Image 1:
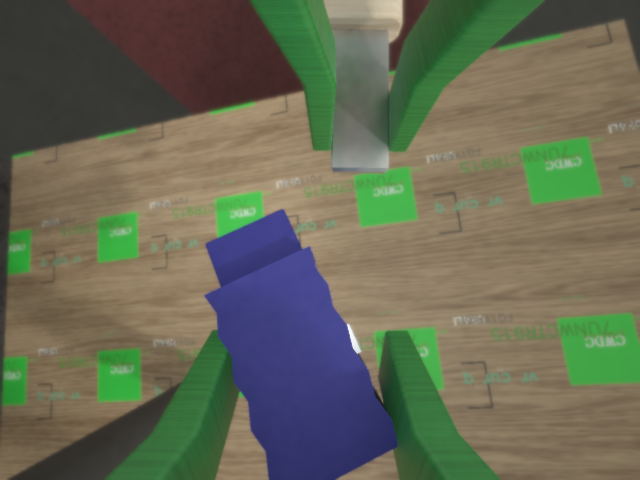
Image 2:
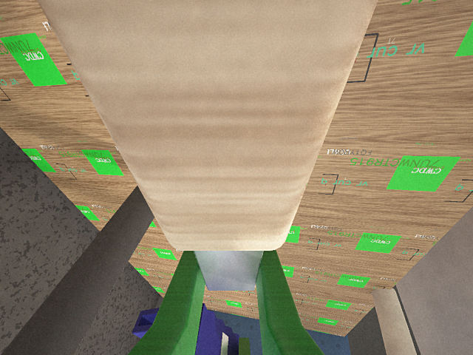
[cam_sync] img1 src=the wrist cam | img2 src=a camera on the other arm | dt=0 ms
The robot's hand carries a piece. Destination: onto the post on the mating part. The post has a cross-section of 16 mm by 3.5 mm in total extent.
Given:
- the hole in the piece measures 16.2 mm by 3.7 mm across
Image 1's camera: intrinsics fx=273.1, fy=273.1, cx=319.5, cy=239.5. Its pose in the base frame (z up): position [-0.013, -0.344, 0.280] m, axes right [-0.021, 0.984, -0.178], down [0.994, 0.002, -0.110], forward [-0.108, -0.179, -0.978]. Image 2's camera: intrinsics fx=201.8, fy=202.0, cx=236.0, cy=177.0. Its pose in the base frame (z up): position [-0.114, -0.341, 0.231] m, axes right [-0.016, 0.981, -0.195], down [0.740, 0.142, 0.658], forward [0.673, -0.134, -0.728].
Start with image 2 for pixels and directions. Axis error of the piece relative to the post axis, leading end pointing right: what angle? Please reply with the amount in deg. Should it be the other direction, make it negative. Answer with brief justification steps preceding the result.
Leading end at (156, 318)
30 mm back along its center line: (197, 346)
If it were straight, that would be at (173, 329)
The difference has a component of 27.0 px right
At about 2.12 px/mm, that's 27.0 / 2.12 = 12.7 mm
Its rear end leans asin(12.7 / 30) = 25° that way, so its leading end points left
Answer: -25

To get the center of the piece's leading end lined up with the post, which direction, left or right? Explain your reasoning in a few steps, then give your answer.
Leading end at (156, 318), post at (231, 285)
Gap along the axis ≈ 16.7 mm
Pushed straight on, it lands at (141, 309)
Its miss has a component of 86.6 px left
Scale that way ≈ 3.0 px/mm
Offset = 86.6 / 3.0 = 28.9 mm
Answer: right

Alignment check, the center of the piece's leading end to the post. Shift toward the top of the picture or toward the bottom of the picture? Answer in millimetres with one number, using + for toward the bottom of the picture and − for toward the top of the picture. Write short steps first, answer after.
Leading end at (156, 318), post at (231, 285)
Gap along the axis ≈ 16.7 mm
Pushed straight on, it lands at (141, 309)
Its miss has a component of 23.8 px toward the bottom of the picture
Scale that way ≈ 3.44 px/mm
Offset = 23.8 / 3.44 = 6.9 mm
Answer: -6.9

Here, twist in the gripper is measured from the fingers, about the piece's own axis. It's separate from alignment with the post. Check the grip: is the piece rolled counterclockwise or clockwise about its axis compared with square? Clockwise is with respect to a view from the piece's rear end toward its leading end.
counterclockwise

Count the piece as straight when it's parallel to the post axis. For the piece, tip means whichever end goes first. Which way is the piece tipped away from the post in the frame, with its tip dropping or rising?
rising

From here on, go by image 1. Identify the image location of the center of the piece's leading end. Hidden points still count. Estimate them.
(248, 229)

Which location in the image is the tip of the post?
(359, 172)

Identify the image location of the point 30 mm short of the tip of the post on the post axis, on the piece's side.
(359, 280)

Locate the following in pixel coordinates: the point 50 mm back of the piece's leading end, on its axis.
(335, 438)

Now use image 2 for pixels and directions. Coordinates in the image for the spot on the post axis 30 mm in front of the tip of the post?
(232, 305)

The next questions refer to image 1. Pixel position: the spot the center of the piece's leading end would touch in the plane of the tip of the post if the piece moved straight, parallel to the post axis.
(249, 163)

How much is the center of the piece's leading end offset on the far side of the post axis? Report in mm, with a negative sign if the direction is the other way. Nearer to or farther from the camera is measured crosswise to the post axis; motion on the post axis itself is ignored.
-6.0

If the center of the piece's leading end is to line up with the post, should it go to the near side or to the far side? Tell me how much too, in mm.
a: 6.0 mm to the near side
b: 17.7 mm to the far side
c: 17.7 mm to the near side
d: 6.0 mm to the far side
d
